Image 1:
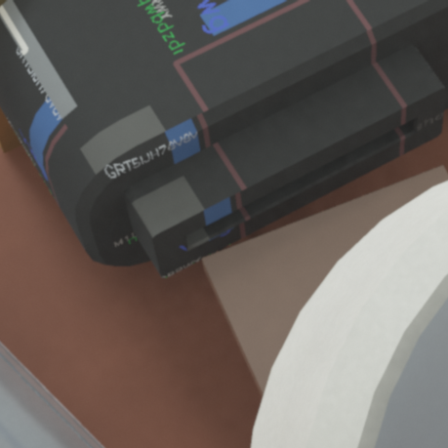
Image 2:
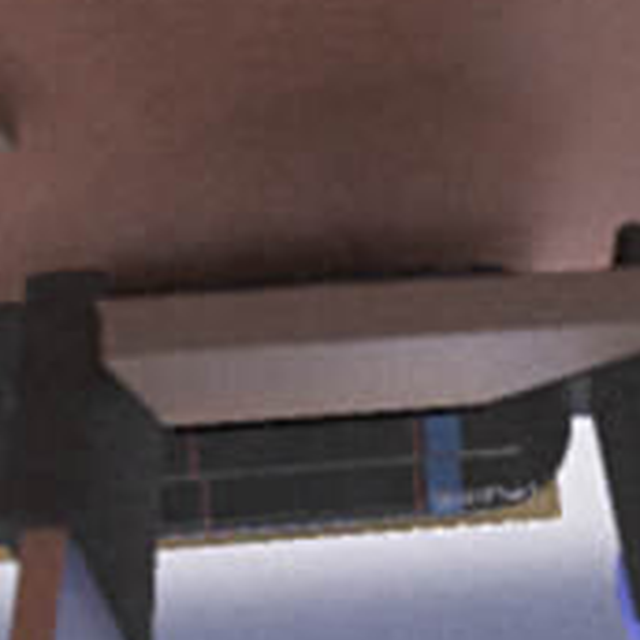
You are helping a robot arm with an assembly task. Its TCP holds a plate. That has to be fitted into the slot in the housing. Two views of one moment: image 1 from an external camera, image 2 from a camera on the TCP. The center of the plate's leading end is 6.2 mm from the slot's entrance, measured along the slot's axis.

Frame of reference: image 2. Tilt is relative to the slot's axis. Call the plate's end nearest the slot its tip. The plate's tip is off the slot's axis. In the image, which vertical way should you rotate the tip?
Down
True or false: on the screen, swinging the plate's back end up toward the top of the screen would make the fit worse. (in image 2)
False
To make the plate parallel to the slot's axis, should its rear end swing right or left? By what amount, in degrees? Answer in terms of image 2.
Left, 7 degrees
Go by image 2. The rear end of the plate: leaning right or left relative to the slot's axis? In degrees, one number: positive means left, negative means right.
-7
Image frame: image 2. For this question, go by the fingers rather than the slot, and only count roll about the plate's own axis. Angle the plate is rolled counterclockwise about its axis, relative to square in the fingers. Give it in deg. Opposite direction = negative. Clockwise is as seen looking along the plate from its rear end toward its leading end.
0
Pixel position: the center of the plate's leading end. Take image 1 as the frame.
[324, 216]
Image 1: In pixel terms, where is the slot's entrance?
[303, 183]
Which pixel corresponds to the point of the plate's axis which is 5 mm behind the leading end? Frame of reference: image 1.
[337, 243]
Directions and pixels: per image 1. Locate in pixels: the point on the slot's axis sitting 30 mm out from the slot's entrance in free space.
[409, 344]
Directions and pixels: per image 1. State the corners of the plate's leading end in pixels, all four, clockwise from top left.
[201, 257], [442, 164], [442, 176], [203, 268]
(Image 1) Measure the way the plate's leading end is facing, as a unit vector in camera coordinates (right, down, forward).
[-0.41, -0.82, 0.40]
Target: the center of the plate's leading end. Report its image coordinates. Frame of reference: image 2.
[325, 399]
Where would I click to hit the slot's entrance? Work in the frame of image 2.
[327, 406]
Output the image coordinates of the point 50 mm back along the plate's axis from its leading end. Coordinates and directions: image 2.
[375, 355]
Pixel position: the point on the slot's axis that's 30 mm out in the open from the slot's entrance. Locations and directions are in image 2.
[313, 373]
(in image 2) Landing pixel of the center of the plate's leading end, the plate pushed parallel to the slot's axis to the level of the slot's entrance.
[327, 405]
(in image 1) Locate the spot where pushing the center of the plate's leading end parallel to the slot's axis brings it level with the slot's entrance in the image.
[303, 184]
